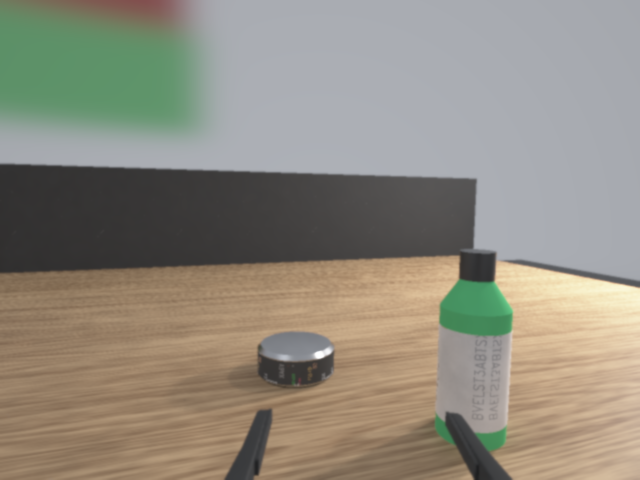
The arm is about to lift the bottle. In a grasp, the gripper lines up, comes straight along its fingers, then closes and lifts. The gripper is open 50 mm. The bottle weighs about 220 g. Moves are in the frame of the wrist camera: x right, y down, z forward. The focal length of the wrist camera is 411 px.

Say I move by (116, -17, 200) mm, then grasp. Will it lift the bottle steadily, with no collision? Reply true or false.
false
